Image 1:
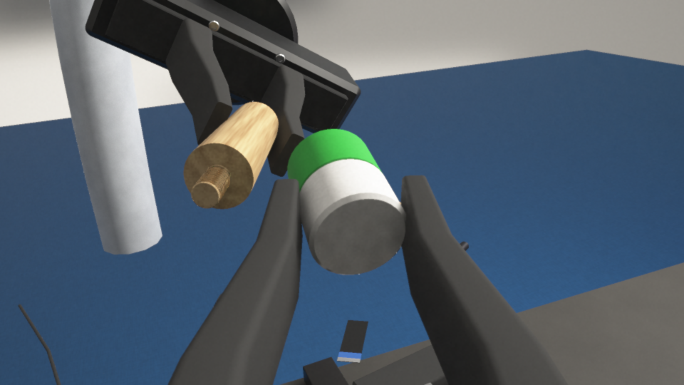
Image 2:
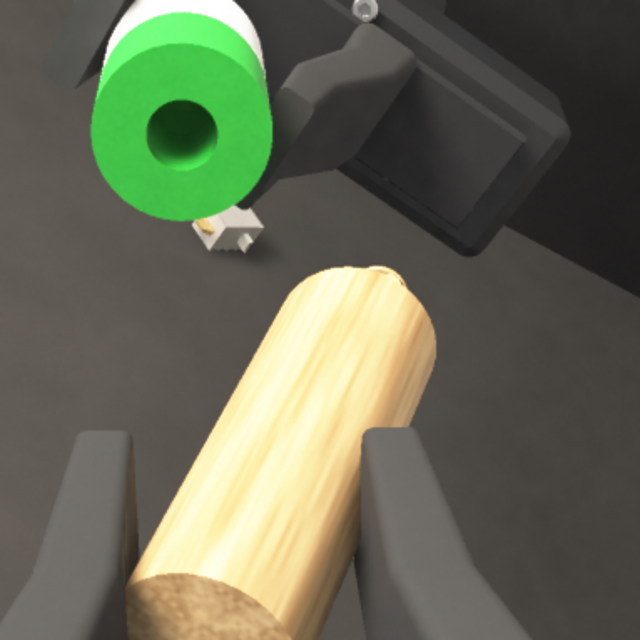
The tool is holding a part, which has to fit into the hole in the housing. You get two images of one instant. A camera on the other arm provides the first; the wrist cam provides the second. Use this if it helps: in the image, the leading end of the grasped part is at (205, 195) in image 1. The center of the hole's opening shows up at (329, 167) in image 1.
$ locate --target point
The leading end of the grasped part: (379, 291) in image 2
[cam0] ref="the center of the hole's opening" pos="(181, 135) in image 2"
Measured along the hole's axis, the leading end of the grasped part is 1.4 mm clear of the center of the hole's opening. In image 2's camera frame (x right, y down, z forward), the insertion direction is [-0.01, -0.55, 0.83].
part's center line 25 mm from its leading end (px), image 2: (334, 384)
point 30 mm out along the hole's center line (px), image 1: (308, 120)
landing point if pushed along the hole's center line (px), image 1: (205, 198)
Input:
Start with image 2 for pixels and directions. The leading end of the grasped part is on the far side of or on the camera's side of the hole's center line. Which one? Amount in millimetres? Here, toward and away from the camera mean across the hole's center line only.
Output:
25.4 mm to the far side
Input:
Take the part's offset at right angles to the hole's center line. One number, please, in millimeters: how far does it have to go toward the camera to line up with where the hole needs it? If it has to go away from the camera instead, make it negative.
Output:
+25.4 mm
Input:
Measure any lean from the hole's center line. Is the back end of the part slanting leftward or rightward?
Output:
It slants leftward.
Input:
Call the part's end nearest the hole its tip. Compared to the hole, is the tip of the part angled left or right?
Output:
Right.
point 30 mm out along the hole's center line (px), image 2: (178, 229)
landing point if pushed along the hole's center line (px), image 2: (378, 287)
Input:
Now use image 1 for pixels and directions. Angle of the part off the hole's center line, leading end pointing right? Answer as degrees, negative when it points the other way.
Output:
-14
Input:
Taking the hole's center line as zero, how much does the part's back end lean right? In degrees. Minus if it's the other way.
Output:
14
